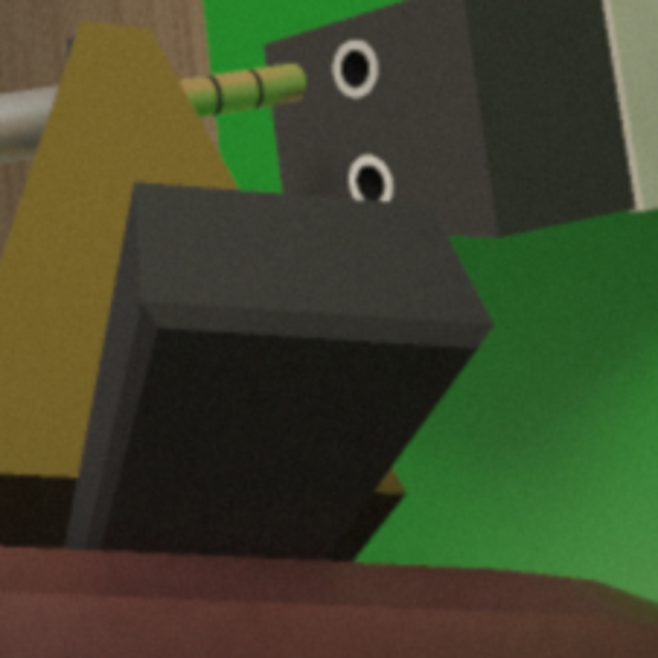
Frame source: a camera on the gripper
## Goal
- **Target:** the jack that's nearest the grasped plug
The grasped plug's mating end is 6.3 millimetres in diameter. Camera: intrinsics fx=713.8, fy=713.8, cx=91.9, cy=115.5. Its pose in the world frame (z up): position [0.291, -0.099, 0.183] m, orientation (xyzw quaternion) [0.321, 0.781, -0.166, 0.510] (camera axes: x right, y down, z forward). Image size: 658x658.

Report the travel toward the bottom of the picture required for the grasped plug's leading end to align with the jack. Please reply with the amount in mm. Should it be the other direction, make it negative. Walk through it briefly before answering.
Tip at [298, 81], jack at [354, 68]
Gap along the axis ≈ 15.5 mm
Pushed straight in, it lands at [368, 77]
Its miss has a component of 9.6 px toward the bottom of the picture
Scale that way ≈ 5.68 px/mm
Offset = 9.6 / 5.68 = 1.7 mm
Final answer: -1.7

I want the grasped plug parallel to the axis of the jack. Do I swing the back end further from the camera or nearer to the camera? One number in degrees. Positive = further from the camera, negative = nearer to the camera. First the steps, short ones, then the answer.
If it were straight, the grasped plug would be seen about 49° from end-on
It's seen about 53° from end-on
Its back end leans 53 - 49 = 4° further from the camera, so its tip points nearer to the camera
Final answer: -4

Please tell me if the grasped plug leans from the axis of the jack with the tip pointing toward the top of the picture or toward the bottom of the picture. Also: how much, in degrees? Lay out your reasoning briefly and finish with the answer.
Tip at [298, 81]
30 mm back along its center line: [134, 107]
If it were straight, that would be at [139, 91]
The difference has a component of 15.9 px toward the bottom of the picture
At about 6.72 px/mm, that's 15.9 / 6.72 = 2.4 mm
Its back end leans asin(2.4 / 30) = 5° that way, so its tip points toward the top of the picture
Final answer: 5° up

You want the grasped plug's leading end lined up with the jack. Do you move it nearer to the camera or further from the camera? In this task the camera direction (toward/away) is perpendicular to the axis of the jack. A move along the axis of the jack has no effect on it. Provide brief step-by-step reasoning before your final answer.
Tip at [298, 81], jack at [354, 68]
Gap along the axis ≈ 15.5 mm
Pushed straight in, it lands at [368, 77]
Its miss has a component of 12.8 px nearer to the camera
Scale that way ≈ 4.36 px/mm
Offset = 12.8 / 4.36 = 2.9 mm
Final answer: further

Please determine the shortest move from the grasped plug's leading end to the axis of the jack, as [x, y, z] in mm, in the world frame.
[1.0, -3.2, 0.0]

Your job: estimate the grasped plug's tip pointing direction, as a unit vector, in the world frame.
[-0.11, -0.01, -0.99]

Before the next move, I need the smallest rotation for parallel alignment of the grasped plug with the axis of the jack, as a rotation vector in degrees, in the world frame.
[0, -6, 0]
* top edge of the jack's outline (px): [354, 49]
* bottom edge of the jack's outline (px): [355, 88]
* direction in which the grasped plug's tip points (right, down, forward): [0.92, -0.15, 0.35]
